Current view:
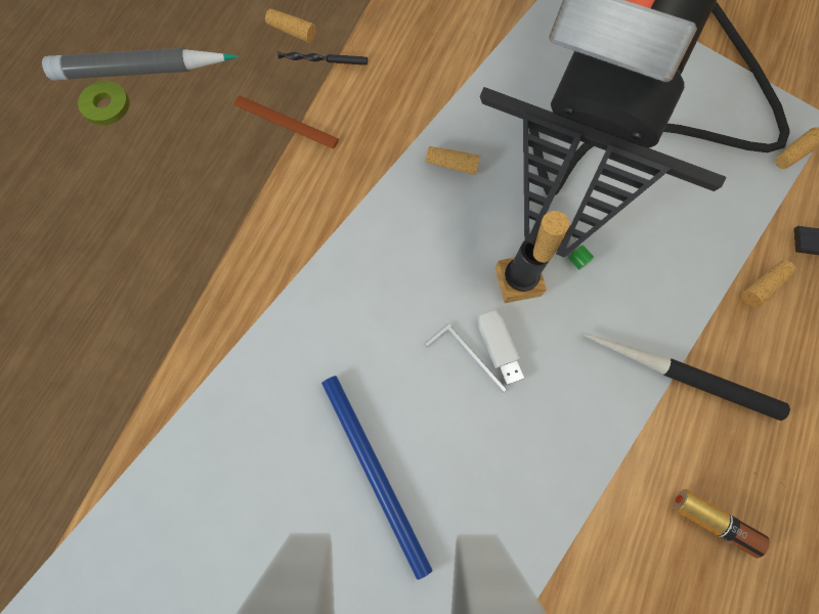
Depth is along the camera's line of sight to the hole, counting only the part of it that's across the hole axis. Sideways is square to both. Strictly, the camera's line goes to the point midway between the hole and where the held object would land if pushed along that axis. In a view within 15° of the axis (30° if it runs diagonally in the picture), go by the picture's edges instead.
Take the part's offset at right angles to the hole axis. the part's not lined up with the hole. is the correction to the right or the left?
to the left

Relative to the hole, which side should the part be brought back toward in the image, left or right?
Left

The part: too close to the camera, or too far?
Too close

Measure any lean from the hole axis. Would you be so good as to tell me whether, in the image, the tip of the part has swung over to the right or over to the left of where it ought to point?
It has swung 4° over to the right.

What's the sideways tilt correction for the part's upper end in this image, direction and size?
Right, 4°
